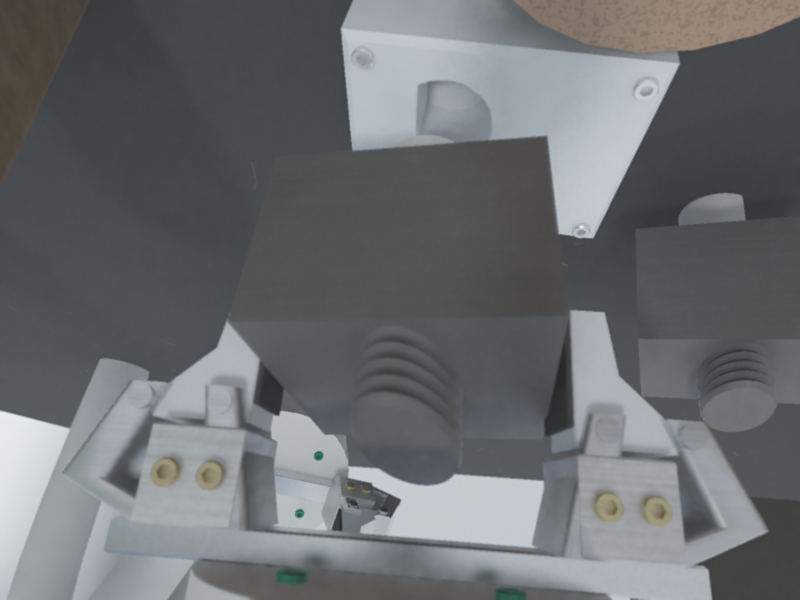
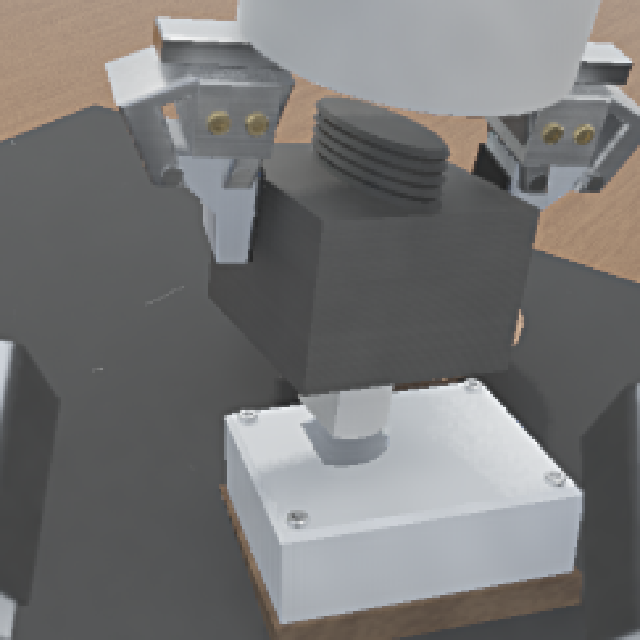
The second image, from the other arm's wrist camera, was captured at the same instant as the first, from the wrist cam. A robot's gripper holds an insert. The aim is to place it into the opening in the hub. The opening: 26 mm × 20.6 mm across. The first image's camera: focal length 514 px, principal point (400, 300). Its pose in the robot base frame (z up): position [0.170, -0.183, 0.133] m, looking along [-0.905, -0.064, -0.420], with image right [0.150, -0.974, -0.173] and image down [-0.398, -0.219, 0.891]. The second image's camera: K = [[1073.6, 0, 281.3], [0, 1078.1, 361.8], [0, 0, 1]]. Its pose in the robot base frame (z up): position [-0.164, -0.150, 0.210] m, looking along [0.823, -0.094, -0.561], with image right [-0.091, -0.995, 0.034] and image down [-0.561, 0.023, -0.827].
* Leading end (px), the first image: (427, 170)
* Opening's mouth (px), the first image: (443, 124)
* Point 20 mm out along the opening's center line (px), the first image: (433, 175)
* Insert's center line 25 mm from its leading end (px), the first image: (423, 241)
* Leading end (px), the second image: (339, 415)
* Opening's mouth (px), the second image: (339, 439)
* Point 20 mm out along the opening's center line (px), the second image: (341, 374)
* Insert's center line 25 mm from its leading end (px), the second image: (351, 328)
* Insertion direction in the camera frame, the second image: [0.00, 0.89, 0.45]
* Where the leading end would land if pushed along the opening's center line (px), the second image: (338, 453)
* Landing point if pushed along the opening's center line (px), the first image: (433, 142)
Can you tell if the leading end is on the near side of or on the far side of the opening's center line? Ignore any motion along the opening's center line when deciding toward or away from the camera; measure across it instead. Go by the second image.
Near side
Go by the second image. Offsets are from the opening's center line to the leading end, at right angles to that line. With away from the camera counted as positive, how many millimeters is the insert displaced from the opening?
-7 mm
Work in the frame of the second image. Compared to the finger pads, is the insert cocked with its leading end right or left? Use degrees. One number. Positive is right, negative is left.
0
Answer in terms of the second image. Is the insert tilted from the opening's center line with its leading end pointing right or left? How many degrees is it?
5° left
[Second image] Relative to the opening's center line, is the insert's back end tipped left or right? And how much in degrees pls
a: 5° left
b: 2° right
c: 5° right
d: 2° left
c
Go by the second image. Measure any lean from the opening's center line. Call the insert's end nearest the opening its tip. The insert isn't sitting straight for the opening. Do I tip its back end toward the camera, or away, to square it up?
Toward
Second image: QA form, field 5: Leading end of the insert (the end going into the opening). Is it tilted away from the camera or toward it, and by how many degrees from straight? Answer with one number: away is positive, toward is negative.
-2°
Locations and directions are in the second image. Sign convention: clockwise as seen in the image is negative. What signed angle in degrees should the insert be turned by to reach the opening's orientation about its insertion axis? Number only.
-9
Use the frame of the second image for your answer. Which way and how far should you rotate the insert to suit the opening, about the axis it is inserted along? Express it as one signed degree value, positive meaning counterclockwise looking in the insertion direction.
-9°
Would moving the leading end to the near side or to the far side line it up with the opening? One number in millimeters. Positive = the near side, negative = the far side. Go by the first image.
+7
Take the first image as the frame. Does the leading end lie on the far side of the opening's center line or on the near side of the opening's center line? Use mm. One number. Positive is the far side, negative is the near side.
+7
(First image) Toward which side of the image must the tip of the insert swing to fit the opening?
Right
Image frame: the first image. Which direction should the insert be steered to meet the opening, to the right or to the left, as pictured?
It should be steered to the right.
